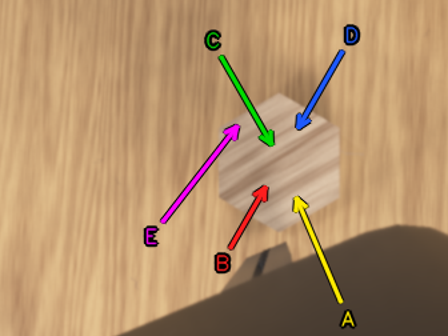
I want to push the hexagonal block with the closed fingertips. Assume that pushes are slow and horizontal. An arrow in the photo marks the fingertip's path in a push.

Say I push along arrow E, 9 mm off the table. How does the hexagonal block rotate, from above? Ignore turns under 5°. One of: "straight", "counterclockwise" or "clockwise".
clockwise
